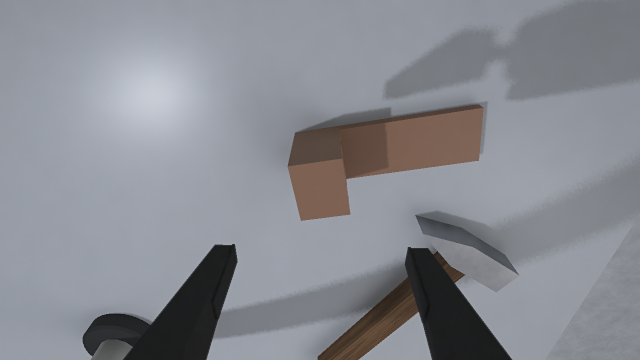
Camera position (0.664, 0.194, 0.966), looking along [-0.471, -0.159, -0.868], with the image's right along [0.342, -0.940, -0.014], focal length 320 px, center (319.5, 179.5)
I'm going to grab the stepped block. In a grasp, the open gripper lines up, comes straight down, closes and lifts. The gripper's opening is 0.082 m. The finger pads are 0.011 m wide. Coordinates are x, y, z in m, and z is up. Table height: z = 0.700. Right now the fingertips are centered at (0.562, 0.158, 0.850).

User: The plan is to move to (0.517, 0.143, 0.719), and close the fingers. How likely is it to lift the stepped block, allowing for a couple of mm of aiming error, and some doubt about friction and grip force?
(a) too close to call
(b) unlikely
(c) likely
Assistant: a

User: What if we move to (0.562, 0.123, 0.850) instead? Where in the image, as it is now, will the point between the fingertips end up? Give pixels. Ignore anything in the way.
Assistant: (385, 272)

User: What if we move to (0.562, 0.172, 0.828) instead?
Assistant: (296, 219)

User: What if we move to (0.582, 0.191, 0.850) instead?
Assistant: (264, 202)

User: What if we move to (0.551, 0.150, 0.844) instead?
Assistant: (327, 266)

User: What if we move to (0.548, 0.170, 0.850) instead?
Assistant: (287, 268)

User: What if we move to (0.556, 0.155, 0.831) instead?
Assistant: (321, 239)

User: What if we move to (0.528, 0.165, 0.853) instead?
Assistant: (284, 301)
